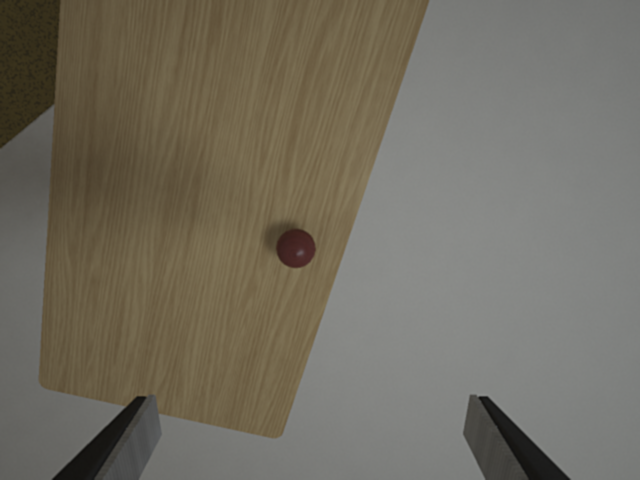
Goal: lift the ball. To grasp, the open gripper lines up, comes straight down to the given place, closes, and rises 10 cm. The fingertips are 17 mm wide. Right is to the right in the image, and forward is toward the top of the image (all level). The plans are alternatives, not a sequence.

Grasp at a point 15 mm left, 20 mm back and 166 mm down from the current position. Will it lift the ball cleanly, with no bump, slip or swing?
No.

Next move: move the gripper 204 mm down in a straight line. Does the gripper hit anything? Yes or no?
Yes

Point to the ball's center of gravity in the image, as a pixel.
(295, 248)
